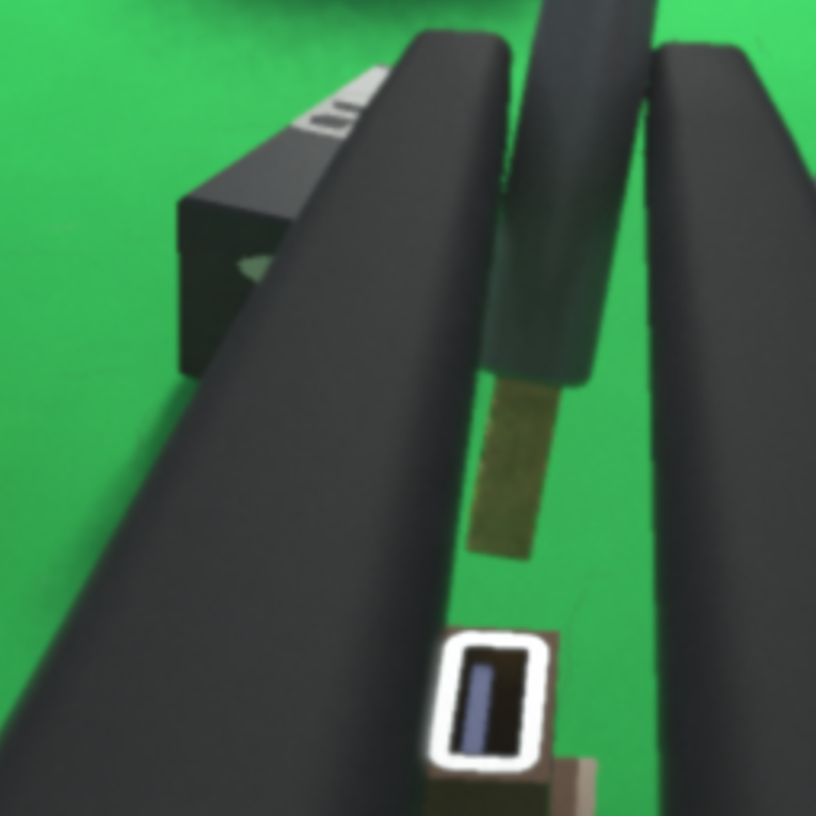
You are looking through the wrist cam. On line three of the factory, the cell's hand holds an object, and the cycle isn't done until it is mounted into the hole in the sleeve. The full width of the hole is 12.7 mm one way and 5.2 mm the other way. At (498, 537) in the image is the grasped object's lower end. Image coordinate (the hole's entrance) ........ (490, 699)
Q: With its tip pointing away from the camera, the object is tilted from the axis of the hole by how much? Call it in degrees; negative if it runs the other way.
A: -20
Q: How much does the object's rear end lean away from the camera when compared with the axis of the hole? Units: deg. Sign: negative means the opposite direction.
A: 20
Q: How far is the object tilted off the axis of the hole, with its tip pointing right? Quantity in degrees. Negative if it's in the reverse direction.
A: -8
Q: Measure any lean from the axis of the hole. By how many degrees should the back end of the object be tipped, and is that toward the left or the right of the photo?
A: 8°, toward the left.
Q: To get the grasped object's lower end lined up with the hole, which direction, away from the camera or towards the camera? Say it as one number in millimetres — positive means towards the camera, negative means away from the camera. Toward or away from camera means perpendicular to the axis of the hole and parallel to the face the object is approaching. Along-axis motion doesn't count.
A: 0
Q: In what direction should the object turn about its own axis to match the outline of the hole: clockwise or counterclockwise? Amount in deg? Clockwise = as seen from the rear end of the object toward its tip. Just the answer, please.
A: 1° clockwise
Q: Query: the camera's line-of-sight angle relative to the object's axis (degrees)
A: 77
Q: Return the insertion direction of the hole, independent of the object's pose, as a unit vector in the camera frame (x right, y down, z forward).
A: [-0.06, 0.95, 0.31]
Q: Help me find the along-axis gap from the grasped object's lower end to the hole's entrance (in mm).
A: 14
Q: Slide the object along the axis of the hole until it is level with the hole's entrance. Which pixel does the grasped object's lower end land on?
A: (491, 701)
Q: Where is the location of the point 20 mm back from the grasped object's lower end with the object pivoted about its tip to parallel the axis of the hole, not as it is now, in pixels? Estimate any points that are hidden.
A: (509, 277)
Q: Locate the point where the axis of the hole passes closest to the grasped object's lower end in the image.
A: (497, 535)
